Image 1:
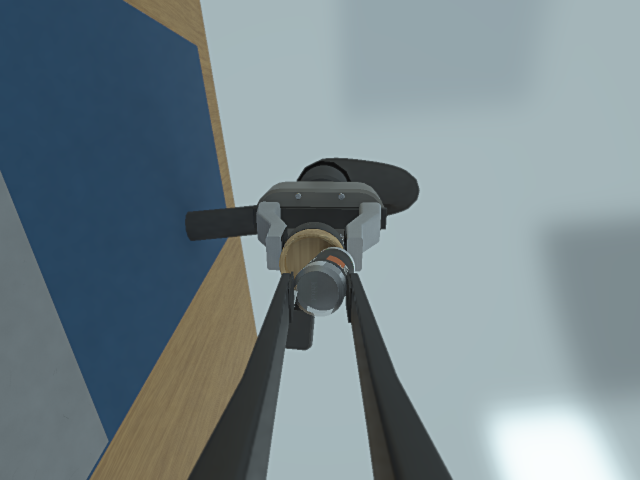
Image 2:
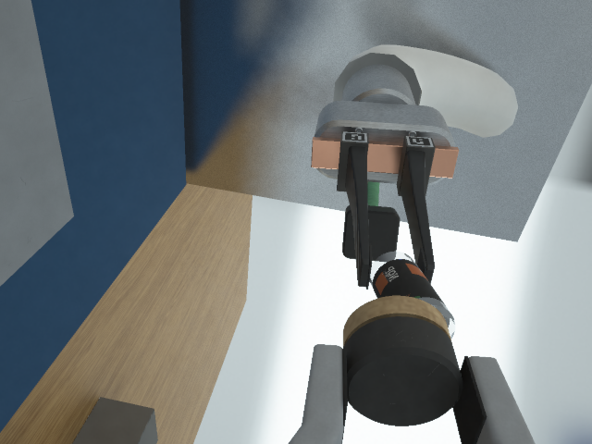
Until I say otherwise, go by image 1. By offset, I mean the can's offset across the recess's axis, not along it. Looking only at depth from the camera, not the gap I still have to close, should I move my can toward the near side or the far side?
Toward the far side.
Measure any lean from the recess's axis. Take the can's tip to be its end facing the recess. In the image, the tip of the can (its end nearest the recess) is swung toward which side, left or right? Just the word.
right
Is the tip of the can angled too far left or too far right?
Too far right
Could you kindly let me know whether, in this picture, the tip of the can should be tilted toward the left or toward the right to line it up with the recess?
The tip should be tilted toward the left.
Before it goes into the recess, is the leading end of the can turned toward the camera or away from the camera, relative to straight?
away
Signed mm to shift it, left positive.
12 mm
